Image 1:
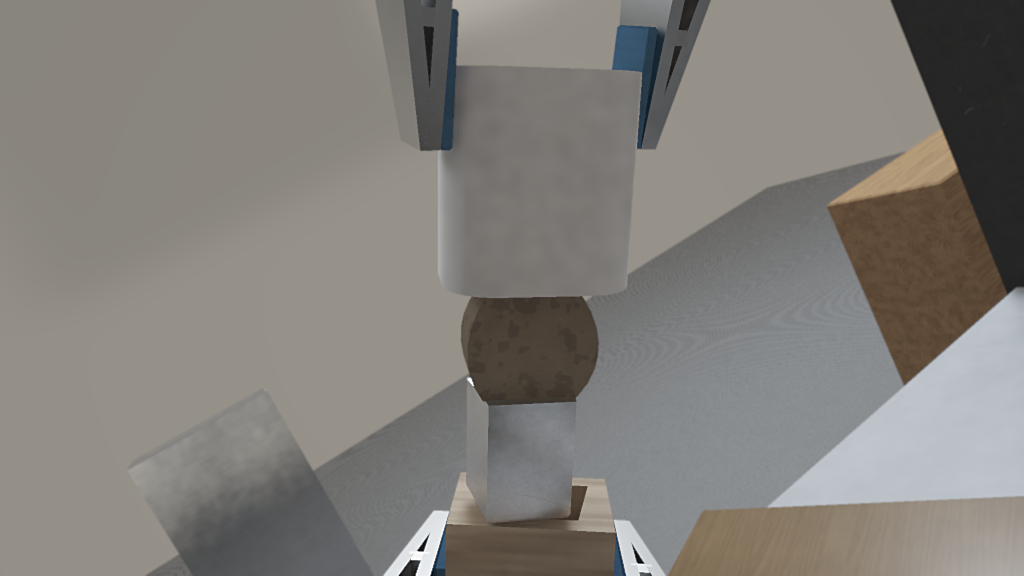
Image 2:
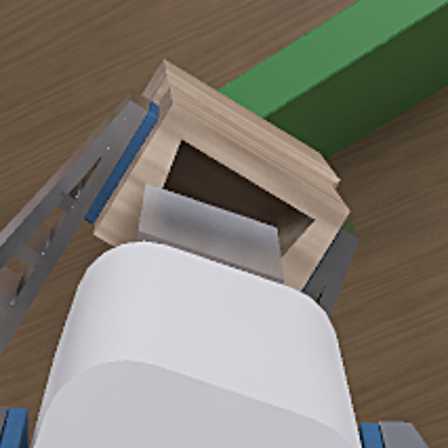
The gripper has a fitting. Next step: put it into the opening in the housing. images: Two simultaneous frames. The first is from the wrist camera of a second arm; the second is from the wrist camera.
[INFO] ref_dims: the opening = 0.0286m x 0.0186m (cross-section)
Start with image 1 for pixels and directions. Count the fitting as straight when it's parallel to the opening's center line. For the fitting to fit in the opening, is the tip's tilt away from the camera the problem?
Yes
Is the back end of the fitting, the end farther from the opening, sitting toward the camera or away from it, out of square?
Toward the camera
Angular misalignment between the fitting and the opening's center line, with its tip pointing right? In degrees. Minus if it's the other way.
0
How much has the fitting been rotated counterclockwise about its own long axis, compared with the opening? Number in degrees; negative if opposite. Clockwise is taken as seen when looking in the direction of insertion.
+13
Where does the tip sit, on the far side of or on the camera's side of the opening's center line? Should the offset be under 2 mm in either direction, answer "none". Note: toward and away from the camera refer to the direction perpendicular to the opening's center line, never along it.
camera's side
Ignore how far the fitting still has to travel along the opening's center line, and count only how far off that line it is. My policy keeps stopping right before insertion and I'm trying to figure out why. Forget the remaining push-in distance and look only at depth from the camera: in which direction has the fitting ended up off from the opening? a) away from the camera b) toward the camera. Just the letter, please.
b
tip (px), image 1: (522, 502)
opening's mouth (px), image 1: (531, 499)
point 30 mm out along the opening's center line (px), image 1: (535, 380)
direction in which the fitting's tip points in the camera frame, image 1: [-0.02, 0.97, 0.26]
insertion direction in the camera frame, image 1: [-0.03, 0.99, 0.15]
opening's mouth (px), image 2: (221, 222)
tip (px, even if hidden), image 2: (197, 242)
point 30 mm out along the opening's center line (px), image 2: (232, 262)
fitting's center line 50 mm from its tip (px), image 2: (194, 350)
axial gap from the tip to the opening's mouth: 2 mm
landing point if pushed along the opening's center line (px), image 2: (197, 240)
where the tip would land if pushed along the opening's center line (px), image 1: (521, 509)
